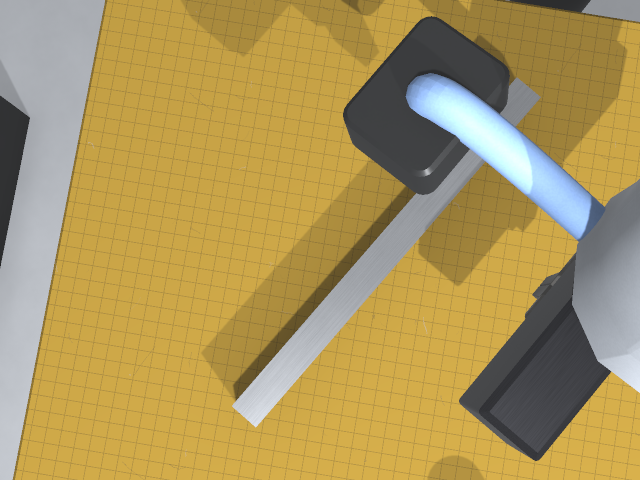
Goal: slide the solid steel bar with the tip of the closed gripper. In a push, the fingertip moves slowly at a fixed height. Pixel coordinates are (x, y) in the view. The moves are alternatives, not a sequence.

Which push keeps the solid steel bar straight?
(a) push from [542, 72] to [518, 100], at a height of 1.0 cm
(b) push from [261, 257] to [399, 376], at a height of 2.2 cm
(a)

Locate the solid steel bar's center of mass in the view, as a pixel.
[386, 251]
